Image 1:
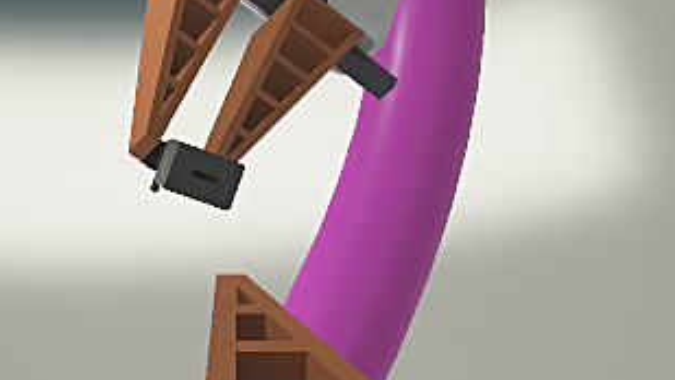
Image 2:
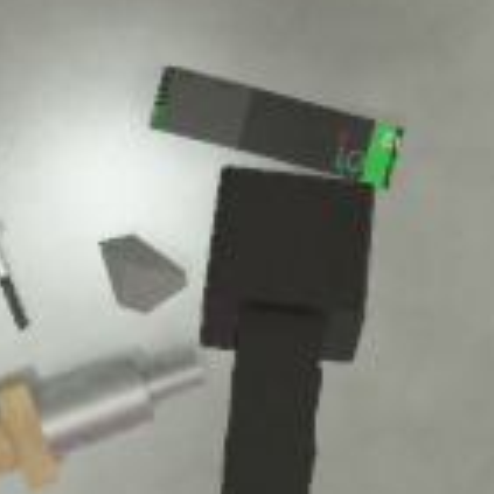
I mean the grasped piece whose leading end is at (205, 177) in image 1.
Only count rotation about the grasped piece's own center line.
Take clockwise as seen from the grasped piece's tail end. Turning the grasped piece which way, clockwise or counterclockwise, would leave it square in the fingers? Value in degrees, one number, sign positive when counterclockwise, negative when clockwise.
15

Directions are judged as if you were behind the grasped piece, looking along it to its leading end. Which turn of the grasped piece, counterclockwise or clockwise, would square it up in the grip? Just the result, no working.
Counterclockwise

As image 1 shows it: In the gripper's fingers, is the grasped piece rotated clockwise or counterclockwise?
Counterclockwise

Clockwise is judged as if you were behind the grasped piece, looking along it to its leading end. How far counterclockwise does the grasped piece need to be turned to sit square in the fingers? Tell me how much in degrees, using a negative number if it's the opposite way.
15
